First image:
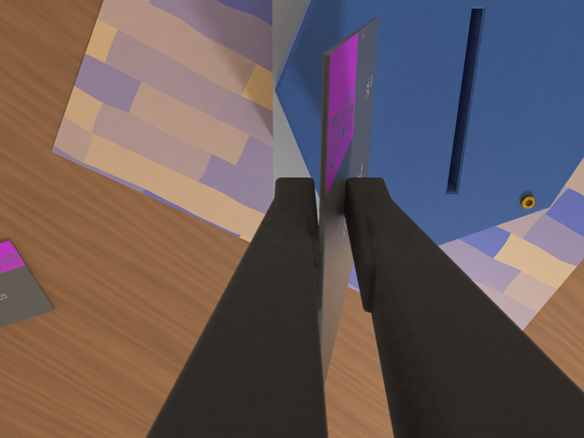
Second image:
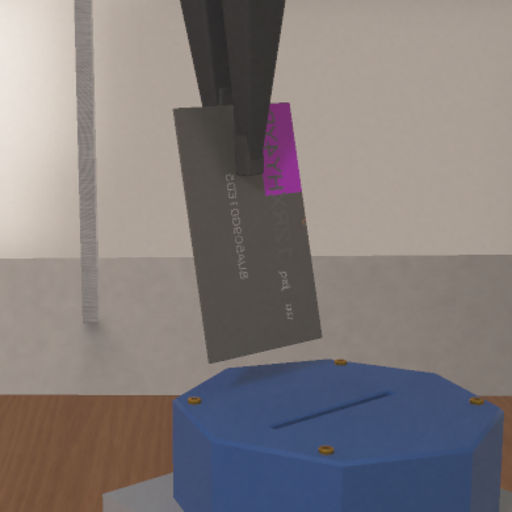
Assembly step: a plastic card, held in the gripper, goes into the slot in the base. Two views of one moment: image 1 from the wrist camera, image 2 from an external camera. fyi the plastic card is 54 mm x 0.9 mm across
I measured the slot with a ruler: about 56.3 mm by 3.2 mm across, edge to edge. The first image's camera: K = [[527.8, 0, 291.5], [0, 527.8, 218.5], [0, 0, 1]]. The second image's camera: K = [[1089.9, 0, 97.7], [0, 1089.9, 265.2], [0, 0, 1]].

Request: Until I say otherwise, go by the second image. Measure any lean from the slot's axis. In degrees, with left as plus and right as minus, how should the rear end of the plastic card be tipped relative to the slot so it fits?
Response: -8.5°
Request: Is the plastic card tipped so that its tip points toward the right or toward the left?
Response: Its tip points toward the right.
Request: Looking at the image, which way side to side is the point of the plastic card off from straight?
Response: Right
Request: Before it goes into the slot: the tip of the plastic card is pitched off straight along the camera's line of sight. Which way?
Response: Toward the lens
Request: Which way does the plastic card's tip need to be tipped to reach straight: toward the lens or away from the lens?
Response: Away from the lens, by 9.0°.
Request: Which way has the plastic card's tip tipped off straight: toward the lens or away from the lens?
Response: Toward the lens, by 9.0°.
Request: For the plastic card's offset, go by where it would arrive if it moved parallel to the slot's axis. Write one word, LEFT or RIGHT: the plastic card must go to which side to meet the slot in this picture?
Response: RIGHT
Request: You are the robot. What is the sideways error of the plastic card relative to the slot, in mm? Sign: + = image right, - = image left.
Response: -22.3 mm
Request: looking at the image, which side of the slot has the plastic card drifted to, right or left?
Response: left
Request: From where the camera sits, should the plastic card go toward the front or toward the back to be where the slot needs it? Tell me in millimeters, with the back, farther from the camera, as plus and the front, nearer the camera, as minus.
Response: -20.9 mm
